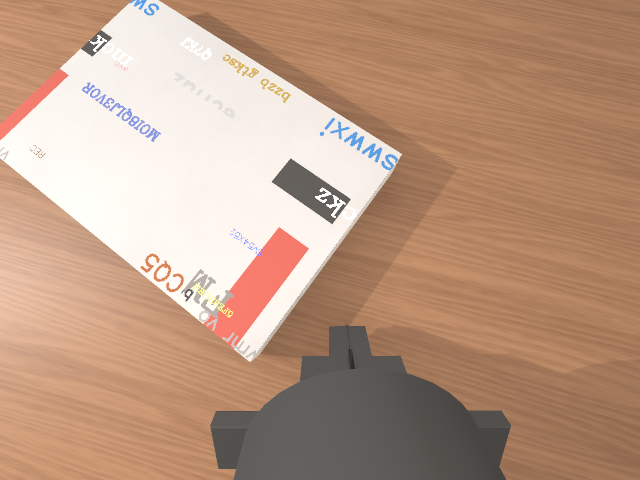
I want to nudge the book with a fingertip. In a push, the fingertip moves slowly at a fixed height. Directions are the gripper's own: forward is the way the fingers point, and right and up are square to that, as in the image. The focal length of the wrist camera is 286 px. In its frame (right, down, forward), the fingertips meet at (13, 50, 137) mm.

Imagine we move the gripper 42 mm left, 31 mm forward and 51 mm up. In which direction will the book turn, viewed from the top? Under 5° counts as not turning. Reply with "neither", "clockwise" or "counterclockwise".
neither

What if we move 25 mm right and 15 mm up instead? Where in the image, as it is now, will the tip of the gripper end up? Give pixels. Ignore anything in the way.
(400, 317)
